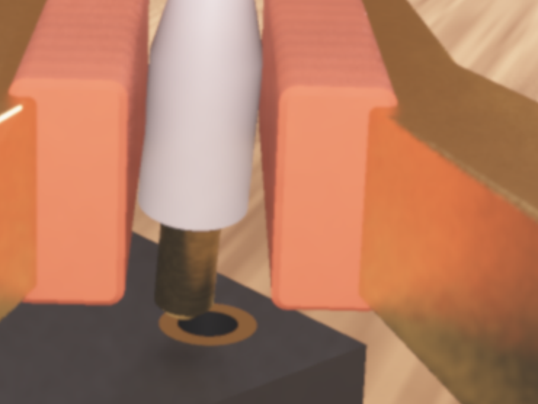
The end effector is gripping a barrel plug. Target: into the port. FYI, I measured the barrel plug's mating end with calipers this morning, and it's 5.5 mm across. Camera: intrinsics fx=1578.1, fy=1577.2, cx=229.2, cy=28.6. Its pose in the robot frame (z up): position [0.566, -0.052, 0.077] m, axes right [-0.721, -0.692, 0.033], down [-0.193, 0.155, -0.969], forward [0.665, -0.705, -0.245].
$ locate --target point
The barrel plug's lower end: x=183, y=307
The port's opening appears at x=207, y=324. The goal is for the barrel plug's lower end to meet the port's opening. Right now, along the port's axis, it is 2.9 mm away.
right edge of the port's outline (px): x=238, y=324
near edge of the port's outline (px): x=207, y=337
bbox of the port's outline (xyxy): [177, 311, 238, 337]
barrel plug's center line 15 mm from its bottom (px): x=196, y=162
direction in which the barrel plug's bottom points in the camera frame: [-0.09, 0.92, 0.38]
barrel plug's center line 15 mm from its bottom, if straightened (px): x=187, y=152
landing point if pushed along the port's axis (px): x=182, y=336

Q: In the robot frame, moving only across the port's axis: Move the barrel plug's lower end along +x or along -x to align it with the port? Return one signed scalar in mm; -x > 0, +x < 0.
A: -0.3

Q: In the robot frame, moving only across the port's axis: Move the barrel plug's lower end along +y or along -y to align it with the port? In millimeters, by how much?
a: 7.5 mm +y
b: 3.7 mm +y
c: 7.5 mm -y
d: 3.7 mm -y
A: d

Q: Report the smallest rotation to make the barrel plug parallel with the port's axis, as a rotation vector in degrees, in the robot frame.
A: [4, 8, 0]

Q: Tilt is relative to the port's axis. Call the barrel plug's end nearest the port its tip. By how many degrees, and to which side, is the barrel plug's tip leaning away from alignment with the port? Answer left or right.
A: 3.3 degrees, left

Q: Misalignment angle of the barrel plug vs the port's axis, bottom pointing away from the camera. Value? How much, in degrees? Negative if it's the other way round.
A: 8.5

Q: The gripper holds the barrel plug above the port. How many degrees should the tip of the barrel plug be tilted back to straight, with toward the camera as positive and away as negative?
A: +8.5°

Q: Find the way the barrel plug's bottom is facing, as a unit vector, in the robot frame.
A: [0.14, -0.07, -0.99]

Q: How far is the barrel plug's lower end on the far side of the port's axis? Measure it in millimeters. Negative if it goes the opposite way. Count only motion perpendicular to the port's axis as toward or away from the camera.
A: -2.8

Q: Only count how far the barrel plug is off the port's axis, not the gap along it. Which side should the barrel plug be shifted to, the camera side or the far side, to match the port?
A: The far side, 2.8 mm.
